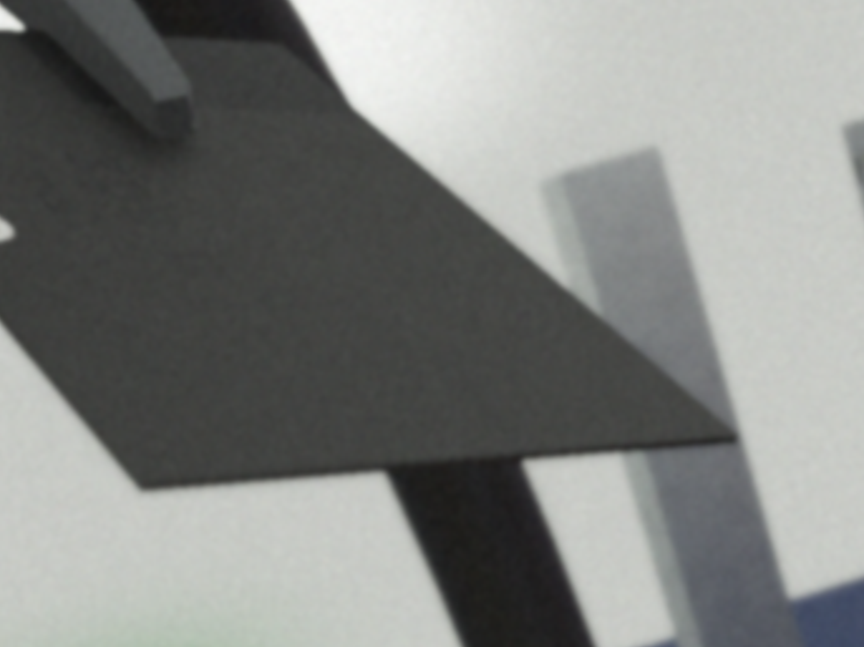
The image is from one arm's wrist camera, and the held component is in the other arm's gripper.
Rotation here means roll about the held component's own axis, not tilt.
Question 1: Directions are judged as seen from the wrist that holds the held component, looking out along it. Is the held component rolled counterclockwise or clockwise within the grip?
Counterclockwise
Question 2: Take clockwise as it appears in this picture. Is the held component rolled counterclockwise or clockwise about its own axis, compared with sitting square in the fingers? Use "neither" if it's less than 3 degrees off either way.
Clockwise
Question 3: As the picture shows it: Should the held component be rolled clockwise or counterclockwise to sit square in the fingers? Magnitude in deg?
Counterclockwise, 15.8 degrees
